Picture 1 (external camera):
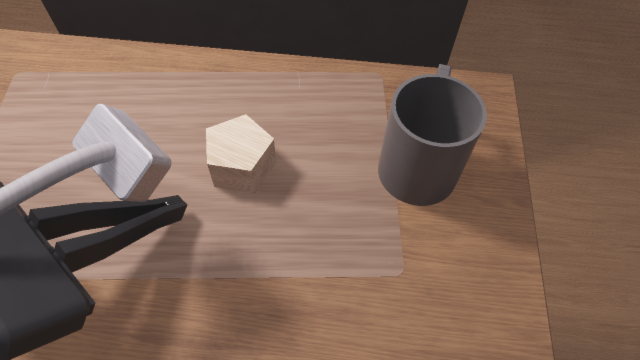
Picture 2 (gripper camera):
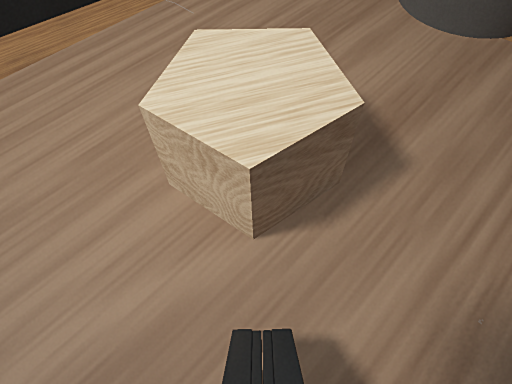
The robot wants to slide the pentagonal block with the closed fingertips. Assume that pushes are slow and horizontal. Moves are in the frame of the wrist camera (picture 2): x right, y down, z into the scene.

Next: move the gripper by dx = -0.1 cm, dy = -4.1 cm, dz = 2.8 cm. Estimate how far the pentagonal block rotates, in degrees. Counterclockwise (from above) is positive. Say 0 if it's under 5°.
0

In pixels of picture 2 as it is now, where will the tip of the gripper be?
(256, 198)

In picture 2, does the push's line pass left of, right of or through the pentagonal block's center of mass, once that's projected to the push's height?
Through it
